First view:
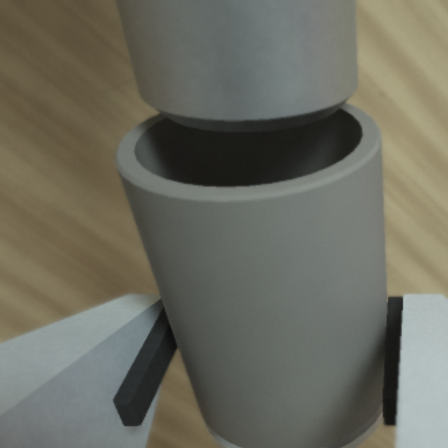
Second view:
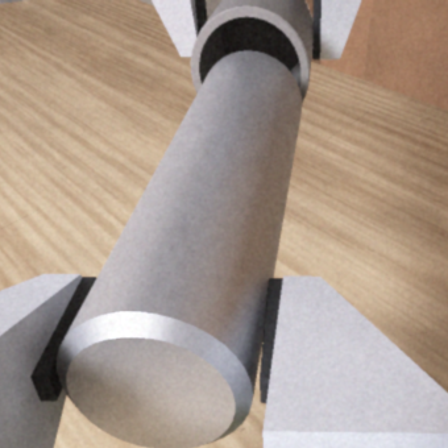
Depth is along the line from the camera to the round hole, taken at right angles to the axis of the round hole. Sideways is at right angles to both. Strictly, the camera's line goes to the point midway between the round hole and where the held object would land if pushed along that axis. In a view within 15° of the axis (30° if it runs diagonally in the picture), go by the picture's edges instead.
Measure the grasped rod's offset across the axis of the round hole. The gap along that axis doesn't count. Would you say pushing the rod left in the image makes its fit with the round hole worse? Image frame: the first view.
No

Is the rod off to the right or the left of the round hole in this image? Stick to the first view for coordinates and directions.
The right

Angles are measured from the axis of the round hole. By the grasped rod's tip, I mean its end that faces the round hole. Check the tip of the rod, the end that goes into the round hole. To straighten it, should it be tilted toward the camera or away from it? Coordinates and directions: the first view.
Away from it

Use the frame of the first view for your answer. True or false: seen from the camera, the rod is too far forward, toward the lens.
False

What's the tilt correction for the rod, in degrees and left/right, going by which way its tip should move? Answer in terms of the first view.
2° right

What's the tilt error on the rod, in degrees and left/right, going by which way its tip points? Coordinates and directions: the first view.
2° left
